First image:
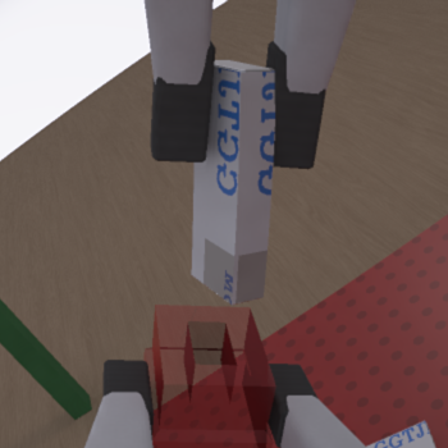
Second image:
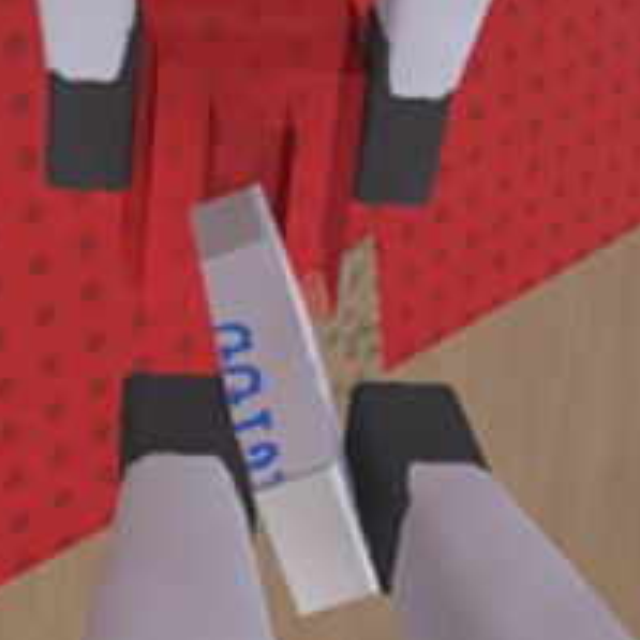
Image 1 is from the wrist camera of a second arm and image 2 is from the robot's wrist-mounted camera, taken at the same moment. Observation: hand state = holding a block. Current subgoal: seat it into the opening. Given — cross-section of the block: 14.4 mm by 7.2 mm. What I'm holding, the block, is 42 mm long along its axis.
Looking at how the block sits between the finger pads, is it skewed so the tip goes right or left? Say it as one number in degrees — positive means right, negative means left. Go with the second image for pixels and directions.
-3

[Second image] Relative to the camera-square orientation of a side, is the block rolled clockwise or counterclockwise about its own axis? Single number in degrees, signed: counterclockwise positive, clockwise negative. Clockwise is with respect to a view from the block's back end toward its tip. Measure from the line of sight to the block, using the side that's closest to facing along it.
6

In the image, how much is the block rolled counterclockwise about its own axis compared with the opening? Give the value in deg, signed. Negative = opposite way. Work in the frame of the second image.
24

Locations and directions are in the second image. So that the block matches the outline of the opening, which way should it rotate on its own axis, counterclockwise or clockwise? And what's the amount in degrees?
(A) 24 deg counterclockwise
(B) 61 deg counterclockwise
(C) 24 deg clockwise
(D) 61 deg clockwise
C

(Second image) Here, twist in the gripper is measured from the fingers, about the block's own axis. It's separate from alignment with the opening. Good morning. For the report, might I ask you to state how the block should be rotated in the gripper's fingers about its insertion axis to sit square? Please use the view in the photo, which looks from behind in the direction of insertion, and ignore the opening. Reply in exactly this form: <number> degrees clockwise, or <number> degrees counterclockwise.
24 degrees clockwise

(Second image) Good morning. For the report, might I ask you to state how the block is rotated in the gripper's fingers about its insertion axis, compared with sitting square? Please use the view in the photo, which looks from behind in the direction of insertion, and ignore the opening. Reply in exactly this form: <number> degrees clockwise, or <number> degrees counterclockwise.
24 degrees counterclockwise

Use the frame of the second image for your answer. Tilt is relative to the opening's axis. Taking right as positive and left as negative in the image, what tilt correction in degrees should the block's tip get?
2°

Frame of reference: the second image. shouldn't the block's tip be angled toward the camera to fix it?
no

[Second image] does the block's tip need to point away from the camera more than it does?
yes
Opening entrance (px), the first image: (211, 342)
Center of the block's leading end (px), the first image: (226, 286)
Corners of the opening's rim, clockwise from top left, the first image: (187, 321), (225, 322), (237, 365), (195, 364)
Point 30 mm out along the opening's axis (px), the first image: (228, 202)
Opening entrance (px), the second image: (250, 196)
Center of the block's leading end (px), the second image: (247, 255)
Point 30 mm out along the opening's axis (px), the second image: (282, 346)
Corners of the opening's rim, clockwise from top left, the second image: (218, 126), (297, 130), (281, 264), (205, 260)
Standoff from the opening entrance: 13 mm
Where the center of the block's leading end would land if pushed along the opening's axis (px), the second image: (235, 198)
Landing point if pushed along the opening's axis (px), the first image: (218, 341)
